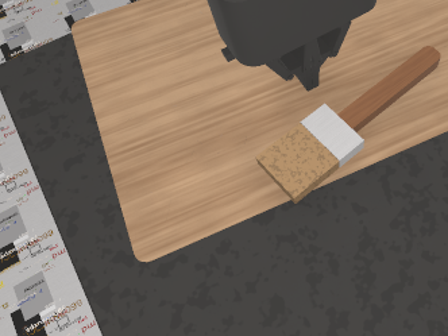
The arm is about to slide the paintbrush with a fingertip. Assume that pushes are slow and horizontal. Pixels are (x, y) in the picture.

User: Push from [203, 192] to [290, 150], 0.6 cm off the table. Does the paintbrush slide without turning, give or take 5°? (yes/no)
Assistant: yes
